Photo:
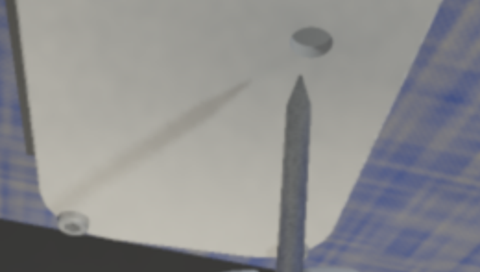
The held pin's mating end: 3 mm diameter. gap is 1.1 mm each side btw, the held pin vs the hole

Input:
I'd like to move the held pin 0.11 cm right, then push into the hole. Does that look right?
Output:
Yes. It's already straight, so go ahead.
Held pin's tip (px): [300, 76]
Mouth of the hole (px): [311, 42]
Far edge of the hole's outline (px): [310, 57]
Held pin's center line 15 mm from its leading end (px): [294, 181]
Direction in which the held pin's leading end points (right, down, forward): [0.08, -0.93, 0.37]
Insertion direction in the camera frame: [0.08, -0.93, 0.37]
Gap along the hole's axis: 0.45 cm
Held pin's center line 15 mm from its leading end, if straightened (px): [294, 181]
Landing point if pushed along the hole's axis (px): [302, 46]
